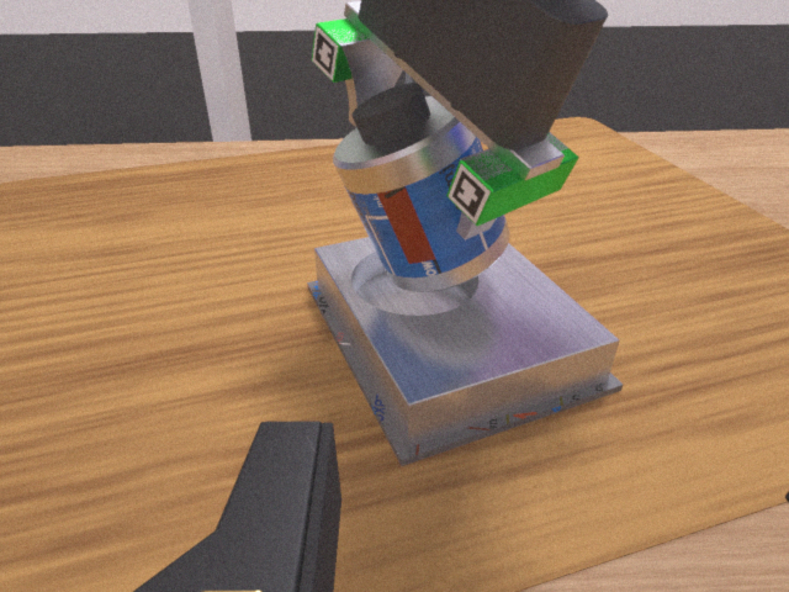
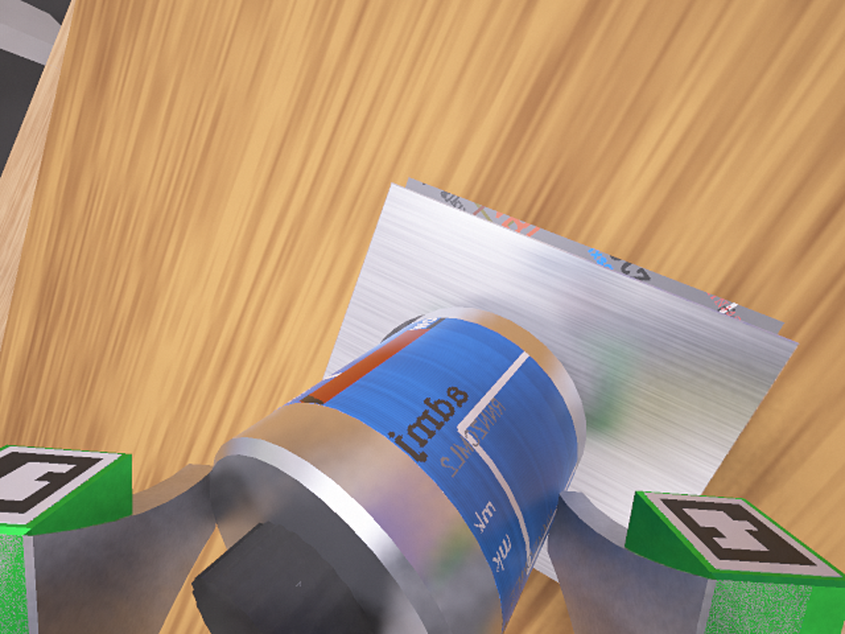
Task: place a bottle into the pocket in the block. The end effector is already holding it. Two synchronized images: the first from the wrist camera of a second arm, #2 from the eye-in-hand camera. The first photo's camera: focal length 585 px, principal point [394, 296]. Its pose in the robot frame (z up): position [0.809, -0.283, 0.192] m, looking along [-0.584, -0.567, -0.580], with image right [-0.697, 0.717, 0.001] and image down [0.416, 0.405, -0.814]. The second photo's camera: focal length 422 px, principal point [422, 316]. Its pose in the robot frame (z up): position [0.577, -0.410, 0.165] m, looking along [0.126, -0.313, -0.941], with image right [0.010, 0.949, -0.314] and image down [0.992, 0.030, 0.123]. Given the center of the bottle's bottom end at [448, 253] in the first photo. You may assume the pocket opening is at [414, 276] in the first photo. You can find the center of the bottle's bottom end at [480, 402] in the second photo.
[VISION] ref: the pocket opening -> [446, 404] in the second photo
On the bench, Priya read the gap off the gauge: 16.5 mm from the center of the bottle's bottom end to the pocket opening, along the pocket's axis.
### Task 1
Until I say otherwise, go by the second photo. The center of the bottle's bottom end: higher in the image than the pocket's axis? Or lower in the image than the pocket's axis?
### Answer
higher

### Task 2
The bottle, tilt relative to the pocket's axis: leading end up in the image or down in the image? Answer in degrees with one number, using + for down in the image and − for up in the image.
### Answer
-15

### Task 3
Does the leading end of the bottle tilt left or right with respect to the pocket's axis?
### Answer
right
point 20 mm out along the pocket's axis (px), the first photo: [415, 242]
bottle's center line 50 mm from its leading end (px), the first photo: [411, 162]
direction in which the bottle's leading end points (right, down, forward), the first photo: [0.38, 0.76, 0.53]
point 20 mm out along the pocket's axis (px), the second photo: [429, 425]
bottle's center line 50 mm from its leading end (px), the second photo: [370, 525]
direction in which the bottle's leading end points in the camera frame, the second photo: [0.55, -0.36, 0.75]
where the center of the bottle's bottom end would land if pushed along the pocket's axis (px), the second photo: [489, 386]
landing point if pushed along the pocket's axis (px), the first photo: [446, 282]
